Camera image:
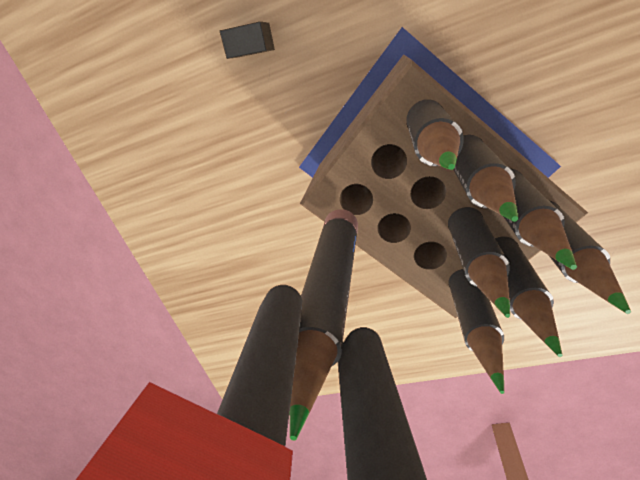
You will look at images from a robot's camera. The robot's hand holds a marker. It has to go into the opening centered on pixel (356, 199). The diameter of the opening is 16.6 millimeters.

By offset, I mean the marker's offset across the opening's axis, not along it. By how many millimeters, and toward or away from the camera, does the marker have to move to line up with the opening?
9.4 mm toward the camera.

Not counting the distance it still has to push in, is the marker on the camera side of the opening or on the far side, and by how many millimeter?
On the far side, 9.4 mm.

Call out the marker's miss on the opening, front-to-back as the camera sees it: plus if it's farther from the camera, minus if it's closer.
+9.4 mm

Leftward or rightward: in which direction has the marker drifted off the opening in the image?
Leftward
